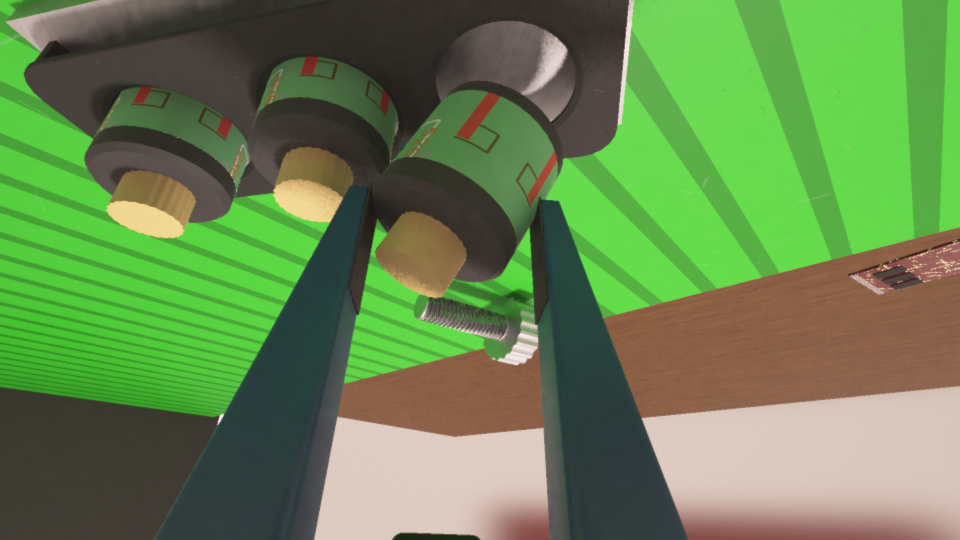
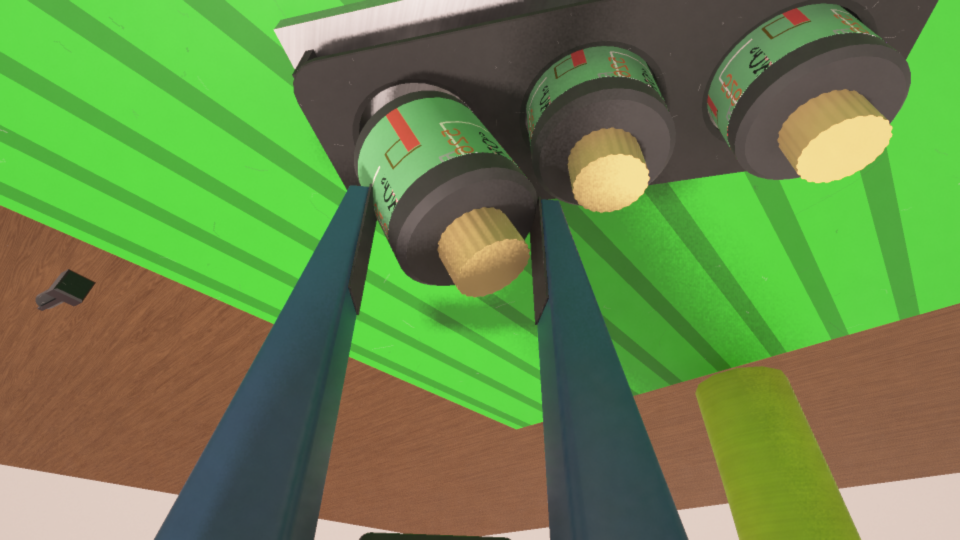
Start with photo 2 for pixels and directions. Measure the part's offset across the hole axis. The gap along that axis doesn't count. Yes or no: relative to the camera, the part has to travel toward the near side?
No
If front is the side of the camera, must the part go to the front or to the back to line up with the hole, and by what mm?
To the back, 6.8 mm.
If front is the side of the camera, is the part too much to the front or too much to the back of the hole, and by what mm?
Too much to the front, 6.8 mm.
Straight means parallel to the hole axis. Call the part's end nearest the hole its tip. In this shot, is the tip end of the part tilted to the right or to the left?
It's tilted to the left.
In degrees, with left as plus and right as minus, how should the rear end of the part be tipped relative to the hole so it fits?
+26°
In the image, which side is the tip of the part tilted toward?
Left
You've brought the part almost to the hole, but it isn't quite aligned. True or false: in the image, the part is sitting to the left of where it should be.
True
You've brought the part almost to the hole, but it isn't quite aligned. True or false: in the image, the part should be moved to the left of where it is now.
False
